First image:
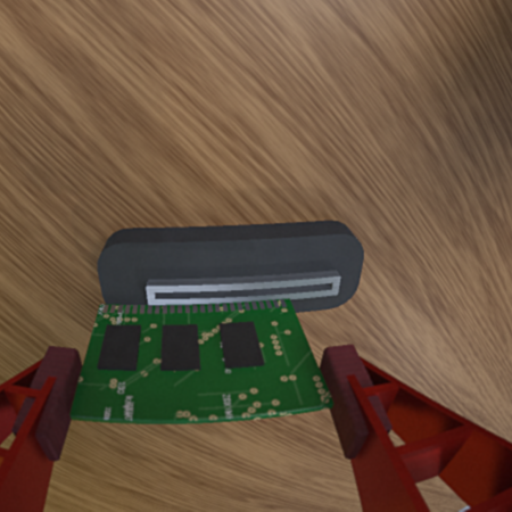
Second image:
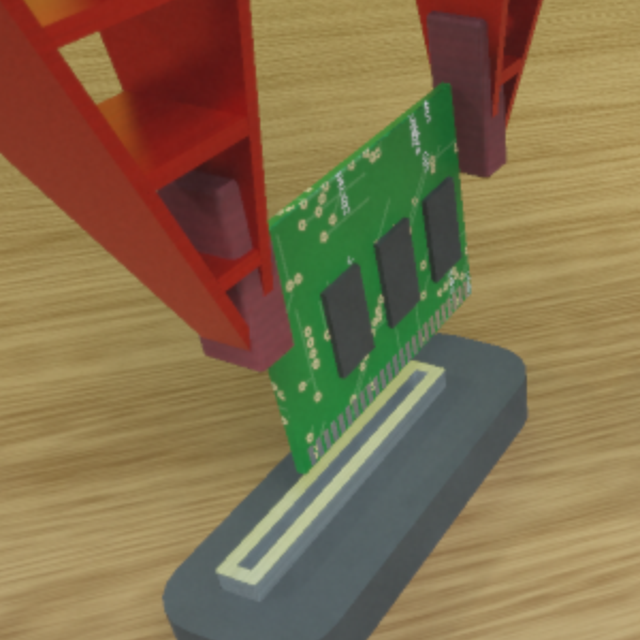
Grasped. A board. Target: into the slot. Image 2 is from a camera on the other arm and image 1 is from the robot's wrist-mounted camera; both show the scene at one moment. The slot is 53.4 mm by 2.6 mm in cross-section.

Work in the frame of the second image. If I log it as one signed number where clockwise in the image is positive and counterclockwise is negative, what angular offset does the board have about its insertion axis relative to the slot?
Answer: 2°
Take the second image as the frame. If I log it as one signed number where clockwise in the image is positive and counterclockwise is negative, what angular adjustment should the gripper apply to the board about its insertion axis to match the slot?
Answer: -2°
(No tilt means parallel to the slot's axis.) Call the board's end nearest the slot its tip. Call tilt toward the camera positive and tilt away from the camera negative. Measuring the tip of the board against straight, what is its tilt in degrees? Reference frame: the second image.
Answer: -2°
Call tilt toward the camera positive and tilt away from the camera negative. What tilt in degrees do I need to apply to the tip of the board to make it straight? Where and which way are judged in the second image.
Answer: +2°
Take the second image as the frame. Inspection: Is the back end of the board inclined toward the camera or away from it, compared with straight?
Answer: The back end is inclined 2° toward the camera.
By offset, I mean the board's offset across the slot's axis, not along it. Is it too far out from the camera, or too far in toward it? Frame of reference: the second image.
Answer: Too far out from the camera, 10 mm.
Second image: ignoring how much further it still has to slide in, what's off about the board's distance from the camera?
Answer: it's too far
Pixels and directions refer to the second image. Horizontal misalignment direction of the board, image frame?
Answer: right
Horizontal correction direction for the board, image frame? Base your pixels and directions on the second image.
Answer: left
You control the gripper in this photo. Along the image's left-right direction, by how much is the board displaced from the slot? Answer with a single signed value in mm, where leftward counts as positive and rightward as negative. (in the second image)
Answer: -10 mm
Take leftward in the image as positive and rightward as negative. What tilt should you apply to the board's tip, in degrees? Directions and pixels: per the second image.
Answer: 2°
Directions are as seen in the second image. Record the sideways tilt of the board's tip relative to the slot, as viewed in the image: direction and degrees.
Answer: Right, 2°
